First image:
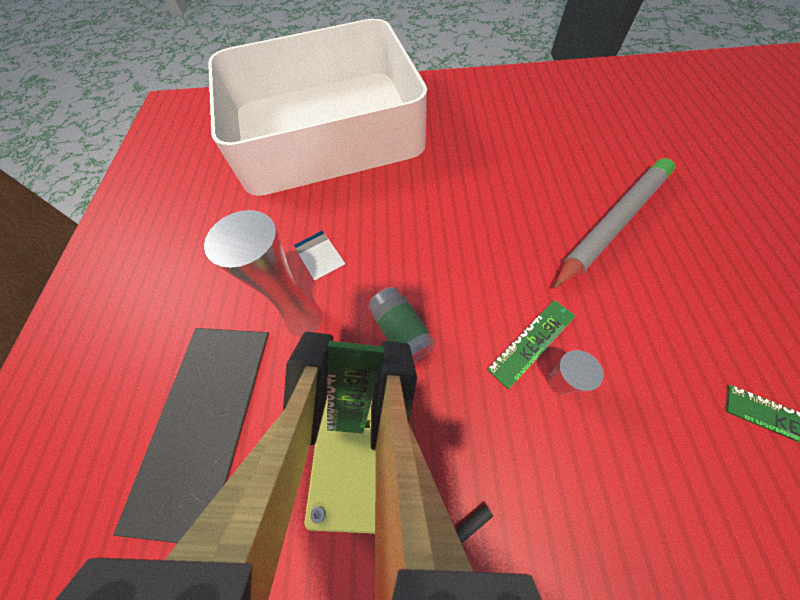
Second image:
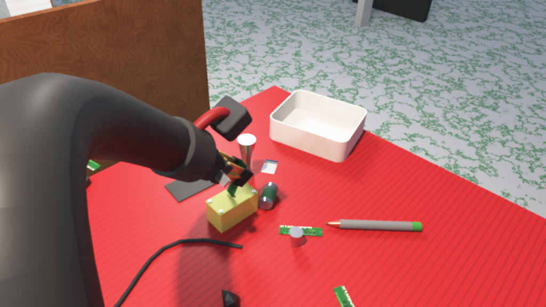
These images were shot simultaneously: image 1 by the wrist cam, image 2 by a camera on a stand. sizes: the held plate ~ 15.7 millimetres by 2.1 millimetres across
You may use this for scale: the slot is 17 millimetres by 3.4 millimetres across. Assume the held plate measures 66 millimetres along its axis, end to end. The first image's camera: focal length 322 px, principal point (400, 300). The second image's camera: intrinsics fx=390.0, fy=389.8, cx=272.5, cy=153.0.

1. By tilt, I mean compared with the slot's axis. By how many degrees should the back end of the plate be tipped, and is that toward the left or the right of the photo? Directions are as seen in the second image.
19°, toward the left.
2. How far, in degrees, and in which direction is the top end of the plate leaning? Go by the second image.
19° to the right
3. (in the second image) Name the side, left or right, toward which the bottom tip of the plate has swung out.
left
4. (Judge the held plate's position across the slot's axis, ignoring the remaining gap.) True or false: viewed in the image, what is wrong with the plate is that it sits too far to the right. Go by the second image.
False
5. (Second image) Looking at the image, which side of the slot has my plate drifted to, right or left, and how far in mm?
Left, 3 mm
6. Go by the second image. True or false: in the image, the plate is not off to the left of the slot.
False
